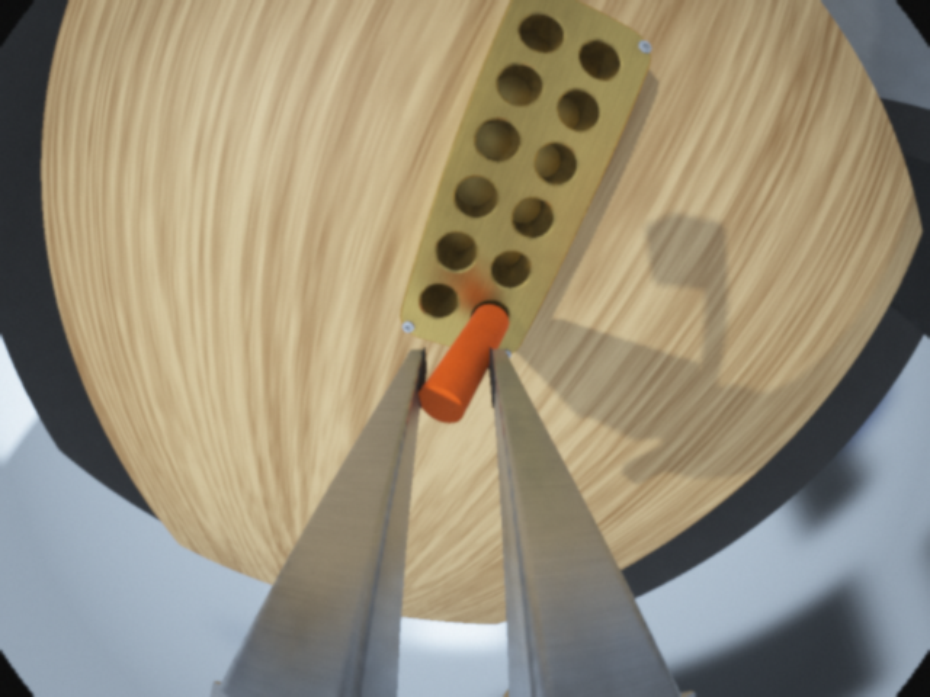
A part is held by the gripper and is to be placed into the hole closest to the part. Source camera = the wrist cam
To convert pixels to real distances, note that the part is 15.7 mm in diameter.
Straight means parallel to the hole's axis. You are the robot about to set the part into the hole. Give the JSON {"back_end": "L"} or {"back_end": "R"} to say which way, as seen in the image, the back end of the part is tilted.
{"back_end": "L"}
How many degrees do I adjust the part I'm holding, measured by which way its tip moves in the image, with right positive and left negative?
-21°
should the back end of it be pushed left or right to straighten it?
right
